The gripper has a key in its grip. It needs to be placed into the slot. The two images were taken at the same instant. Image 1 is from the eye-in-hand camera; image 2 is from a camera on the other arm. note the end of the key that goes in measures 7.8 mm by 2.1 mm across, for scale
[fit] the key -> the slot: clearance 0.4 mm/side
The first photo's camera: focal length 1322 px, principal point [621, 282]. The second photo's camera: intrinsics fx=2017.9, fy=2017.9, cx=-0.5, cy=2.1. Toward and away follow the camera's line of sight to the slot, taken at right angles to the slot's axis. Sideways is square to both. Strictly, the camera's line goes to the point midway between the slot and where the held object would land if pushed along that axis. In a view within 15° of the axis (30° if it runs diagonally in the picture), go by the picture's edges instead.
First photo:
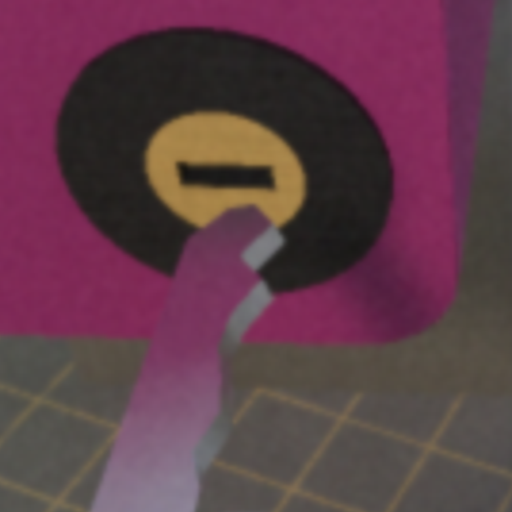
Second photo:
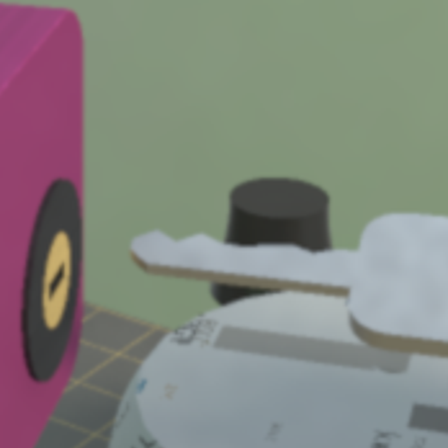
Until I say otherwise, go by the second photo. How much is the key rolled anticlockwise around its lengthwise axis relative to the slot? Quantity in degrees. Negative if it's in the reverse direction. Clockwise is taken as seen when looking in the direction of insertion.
+15
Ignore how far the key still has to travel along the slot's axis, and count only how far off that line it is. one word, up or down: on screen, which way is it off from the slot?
up
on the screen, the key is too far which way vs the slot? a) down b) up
b
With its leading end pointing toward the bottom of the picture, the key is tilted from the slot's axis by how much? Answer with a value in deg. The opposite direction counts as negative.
0
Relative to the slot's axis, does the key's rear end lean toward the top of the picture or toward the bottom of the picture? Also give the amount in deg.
0°
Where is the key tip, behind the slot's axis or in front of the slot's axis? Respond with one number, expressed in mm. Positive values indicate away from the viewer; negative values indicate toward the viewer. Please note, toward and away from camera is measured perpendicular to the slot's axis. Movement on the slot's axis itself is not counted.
+2.1
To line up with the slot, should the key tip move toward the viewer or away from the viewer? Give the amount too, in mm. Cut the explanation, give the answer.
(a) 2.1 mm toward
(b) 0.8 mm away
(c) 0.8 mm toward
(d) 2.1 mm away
a
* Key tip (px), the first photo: [246, 215]
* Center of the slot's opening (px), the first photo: [226, 176]
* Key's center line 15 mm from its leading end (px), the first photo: [204, 349]
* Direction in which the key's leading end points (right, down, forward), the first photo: [0.00, -0.69, 0.73]
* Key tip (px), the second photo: [132, 248]
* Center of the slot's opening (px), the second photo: [56, 280]
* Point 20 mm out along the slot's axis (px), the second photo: [192, 296]
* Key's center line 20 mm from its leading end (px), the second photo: [269, 264]
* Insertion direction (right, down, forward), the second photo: [-0.96, -0.08, 0.28]
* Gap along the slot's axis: 10.1 mm
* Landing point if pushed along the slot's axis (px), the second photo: [64, 240]
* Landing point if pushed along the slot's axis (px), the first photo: [270, 139]
